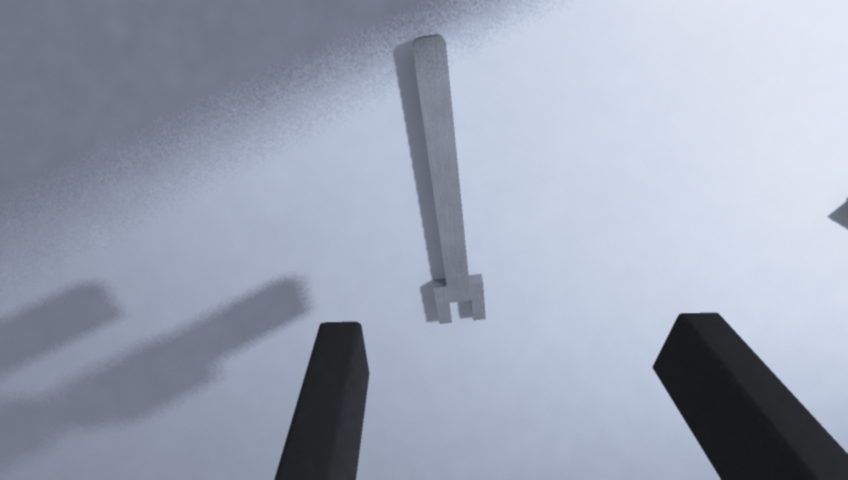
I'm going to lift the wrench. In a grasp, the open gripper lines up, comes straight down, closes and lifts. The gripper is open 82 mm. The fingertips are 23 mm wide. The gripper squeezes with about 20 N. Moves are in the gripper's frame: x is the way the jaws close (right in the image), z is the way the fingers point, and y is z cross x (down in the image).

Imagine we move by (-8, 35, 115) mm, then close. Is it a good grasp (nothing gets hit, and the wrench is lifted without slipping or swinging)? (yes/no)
no
